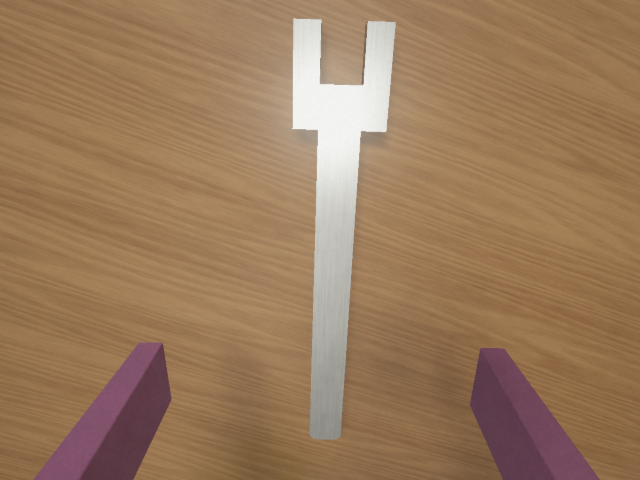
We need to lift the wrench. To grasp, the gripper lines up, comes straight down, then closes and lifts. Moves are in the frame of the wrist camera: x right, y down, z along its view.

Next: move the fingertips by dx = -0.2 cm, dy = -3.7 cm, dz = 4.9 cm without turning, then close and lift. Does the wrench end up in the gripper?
Yes
